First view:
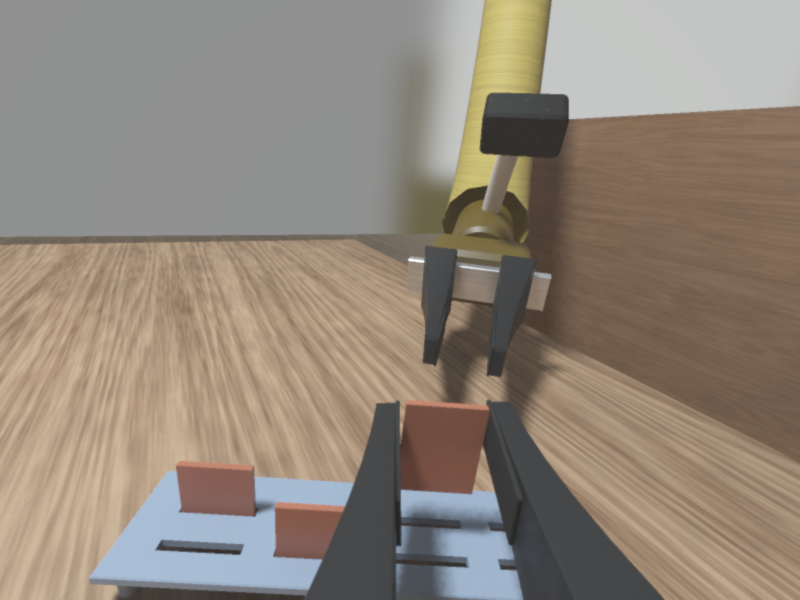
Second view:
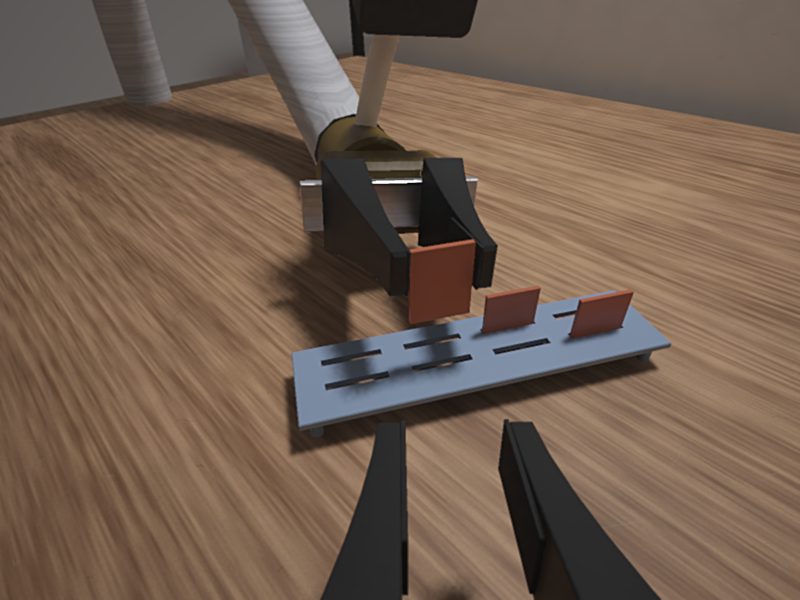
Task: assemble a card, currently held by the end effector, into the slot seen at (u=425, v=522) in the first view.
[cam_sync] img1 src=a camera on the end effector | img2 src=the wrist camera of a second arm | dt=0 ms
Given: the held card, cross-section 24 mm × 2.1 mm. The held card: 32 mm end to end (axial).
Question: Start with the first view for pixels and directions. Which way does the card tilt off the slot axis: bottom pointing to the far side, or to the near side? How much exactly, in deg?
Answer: 0 deg
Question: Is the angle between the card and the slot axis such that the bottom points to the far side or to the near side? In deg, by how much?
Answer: 0 deg
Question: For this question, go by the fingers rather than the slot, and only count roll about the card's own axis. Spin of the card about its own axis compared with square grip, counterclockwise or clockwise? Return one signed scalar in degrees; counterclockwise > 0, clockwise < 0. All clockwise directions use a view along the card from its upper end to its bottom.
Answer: 0
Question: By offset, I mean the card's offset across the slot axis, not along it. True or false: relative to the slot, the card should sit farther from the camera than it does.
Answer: True
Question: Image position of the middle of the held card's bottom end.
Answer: [433, 489]
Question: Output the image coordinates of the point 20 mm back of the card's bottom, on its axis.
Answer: [442, 438]
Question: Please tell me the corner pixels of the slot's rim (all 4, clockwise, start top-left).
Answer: [388, 515], [460, 520], [462, 529], [388, 524]
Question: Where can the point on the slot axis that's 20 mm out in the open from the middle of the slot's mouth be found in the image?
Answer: [432, 477]
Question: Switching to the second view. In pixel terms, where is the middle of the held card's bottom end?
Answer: [439, 317]
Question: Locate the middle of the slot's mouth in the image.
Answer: [442, 362]
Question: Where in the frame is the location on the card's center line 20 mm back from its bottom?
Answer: [441, 274]
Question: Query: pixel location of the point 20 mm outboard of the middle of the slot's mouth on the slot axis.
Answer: [444, 325]
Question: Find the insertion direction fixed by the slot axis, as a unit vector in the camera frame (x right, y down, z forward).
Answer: [0.03, 0.79, 0.61]
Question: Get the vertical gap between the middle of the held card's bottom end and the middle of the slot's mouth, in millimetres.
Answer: 20
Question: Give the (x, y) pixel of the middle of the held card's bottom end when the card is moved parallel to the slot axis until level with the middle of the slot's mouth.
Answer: [438, 354]
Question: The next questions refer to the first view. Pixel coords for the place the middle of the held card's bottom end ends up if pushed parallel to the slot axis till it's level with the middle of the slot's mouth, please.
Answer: [426, 536]
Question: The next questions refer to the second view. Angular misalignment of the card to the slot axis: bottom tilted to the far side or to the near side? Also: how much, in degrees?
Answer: 0 deg
